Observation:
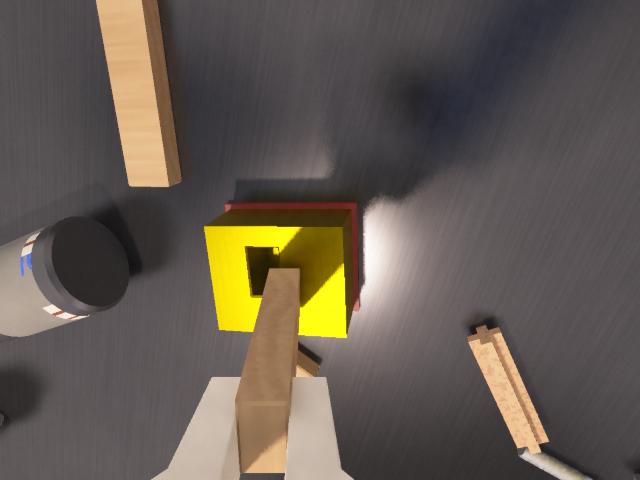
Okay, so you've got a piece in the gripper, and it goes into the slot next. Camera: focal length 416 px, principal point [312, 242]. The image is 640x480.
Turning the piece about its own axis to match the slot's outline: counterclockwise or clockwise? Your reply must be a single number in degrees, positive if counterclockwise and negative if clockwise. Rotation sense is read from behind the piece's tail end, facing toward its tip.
+3

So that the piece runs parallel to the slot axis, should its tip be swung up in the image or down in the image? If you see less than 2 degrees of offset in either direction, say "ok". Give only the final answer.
ok

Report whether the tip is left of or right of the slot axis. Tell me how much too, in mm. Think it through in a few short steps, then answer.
Tip at [285, 291], slot at [264, 272]
Gap along the axis ≈ 3.5 mm
Pushed straight in, it lands at [287, 287]
Its miss has a component of 22.8 px right
Scale that way ≈ 2.38 px/mm
Offset = 22.8 / 2.38 = 9.6 mm
Answer: right, 9.6 mm

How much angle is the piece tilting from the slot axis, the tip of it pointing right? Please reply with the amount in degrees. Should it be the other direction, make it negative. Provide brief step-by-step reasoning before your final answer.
Tip at [285, 291]
50 mm back along its center line: [273, 366]
If it were straight, that would be at [238, 367]
The difference has a component of 34.6 px right
At about 3.37 px/mm, that's 34.6 / 3.37 = 10.3 mm
Its tail end leans asin(10.3 / 50) = 12° that way, so its tip points left
Answer: -12

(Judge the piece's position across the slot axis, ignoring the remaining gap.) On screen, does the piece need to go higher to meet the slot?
Yes

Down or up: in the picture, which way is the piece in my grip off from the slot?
down
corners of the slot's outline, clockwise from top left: [246, 247], [277, 248], [281, 297], [251, 296]
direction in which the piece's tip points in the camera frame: [0.00, -0.32, 0.95]
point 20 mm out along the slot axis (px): [246, 294]
